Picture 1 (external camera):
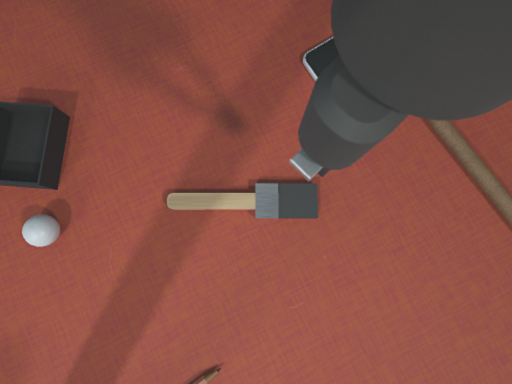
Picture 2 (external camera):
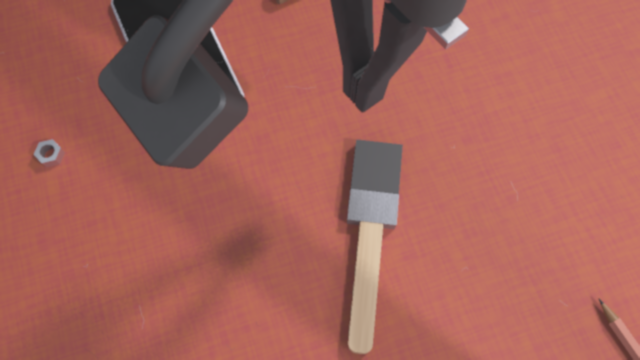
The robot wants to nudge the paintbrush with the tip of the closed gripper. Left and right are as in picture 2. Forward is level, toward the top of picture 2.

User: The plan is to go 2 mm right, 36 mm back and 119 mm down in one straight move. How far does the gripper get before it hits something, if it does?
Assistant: About 108 mm
